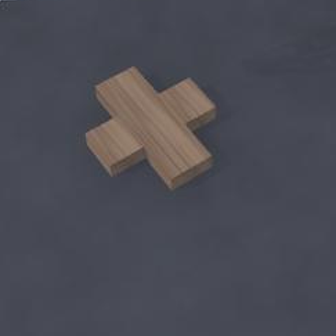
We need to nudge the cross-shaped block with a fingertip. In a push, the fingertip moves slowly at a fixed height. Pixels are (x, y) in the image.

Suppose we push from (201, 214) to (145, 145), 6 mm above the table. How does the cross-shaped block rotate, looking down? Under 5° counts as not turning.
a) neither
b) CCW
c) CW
c
